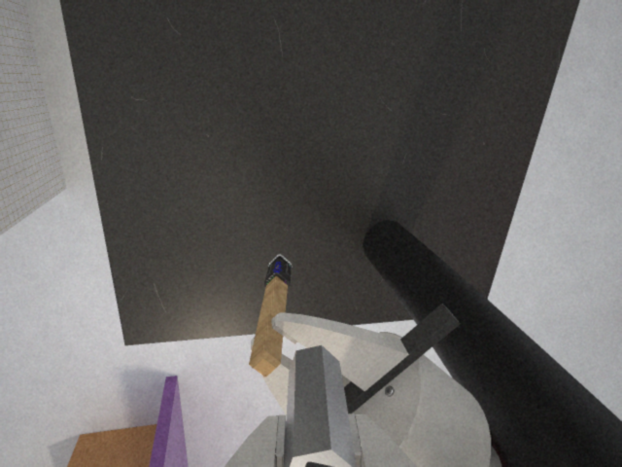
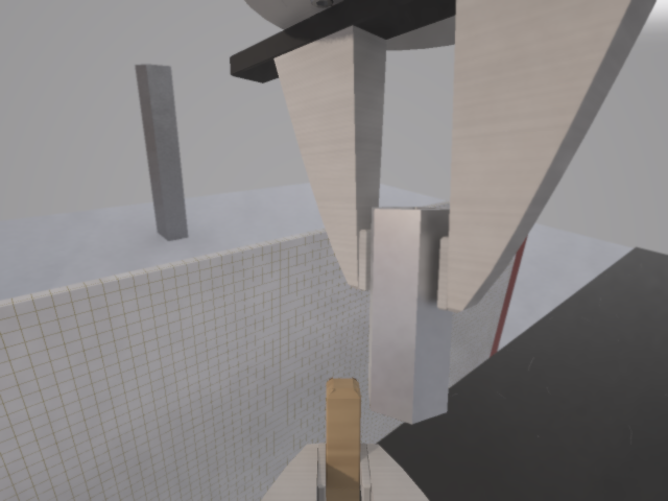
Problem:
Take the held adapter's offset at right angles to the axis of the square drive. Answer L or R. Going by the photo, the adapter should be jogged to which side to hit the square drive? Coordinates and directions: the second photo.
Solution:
L
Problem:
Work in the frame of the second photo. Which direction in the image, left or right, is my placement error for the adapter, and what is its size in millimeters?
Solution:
Right, 16 mm
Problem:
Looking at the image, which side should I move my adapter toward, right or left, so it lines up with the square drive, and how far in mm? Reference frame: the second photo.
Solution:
Left, 16 mm
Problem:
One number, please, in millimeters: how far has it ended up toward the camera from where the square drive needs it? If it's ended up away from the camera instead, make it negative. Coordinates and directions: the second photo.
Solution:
+11 mm
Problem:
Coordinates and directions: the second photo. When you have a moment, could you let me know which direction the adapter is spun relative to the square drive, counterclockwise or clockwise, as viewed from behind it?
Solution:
Counterclockwise
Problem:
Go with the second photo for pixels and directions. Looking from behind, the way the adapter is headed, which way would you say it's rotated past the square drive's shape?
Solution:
Counterclockwise.
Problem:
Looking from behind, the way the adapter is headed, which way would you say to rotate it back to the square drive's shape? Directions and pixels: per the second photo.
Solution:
Clockwise.
